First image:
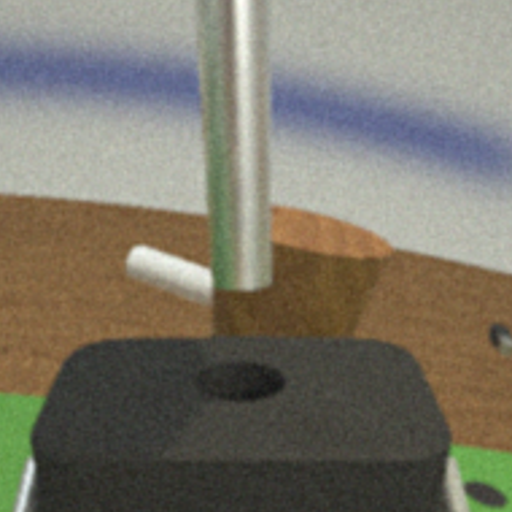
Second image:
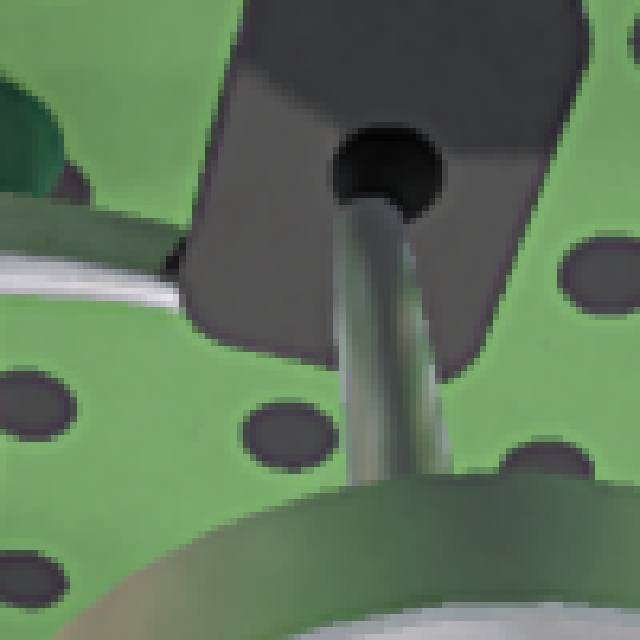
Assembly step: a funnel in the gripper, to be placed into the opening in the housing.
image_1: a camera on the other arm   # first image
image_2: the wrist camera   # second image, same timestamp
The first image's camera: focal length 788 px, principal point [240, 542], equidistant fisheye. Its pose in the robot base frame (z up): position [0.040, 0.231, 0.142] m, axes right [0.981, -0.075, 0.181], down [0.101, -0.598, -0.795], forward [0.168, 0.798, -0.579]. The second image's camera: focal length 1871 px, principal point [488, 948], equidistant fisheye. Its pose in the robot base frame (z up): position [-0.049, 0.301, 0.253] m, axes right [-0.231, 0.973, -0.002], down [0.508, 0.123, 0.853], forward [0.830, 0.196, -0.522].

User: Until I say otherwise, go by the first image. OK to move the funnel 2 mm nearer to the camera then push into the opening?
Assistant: Not yet. That move goes the wrong way. Swing the funnel's back end 4° nearer to the camera, pivoting on its tip. Move the funnel 2 mm further from the camera. Then slide it straight in.
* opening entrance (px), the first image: [240, 380]
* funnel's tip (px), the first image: [241, 282]
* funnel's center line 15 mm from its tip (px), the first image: [237, 145]
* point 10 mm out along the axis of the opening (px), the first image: [240, 300]
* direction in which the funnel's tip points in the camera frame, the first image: [0.03, 0.84, 0.55]
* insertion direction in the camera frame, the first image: [0.00, 0.80, 0.60]
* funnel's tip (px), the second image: [368, 230]
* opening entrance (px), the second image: [387, 175]
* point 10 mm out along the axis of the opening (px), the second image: [386, 220]
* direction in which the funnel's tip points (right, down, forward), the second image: [-0.11, -0.74, 0.67]
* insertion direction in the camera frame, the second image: [-0.04, -0.75, 0.66]
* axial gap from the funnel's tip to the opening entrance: 13 mm
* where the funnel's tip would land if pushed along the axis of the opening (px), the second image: [369, 172]
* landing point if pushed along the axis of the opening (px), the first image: [241, 387]

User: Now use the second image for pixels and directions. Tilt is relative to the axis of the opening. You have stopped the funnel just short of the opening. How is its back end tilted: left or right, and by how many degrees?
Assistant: Right, 4°
